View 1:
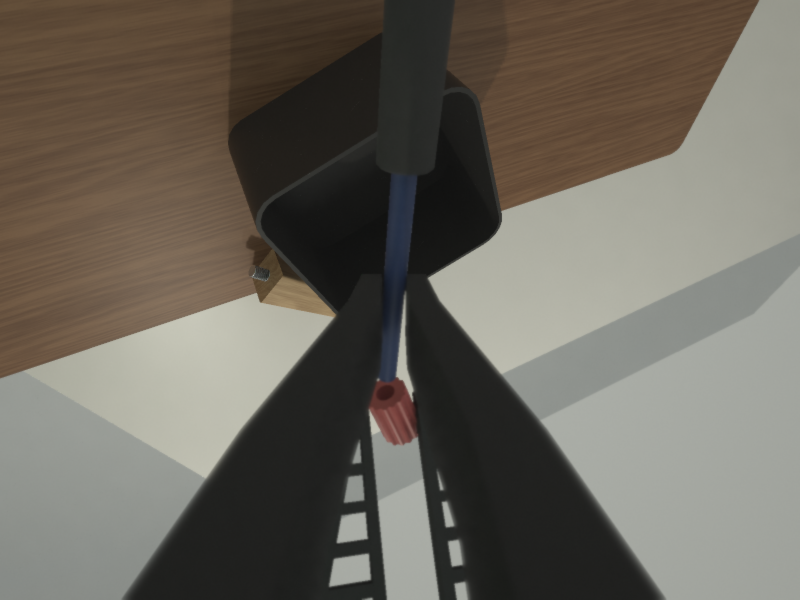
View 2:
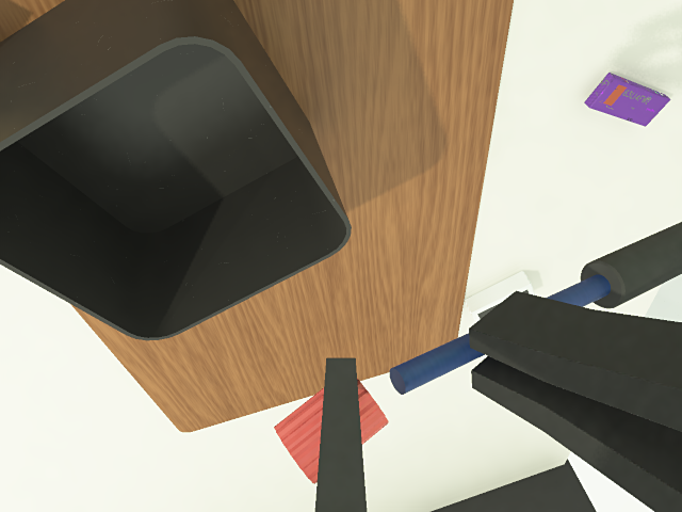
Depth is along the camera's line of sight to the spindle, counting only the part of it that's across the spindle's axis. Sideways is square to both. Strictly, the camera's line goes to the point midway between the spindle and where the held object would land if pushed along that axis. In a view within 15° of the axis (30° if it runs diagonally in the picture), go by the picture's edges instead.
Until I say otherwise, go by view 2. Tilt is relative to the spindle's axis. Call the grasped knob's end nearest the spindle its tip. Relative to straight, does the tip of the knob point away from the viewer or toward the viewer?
toward
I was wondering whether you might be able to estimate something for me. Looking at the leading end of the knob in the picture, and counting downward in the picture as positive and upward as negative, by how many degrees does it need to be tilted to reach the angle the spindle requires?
+13°
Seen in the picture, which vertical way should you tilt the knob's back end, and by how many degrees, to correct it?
Up, 13°
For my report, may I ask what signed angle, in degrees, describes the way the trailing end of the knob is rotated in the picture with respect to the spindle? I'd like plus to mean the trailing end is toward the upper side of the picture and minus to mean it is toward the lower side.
-13°
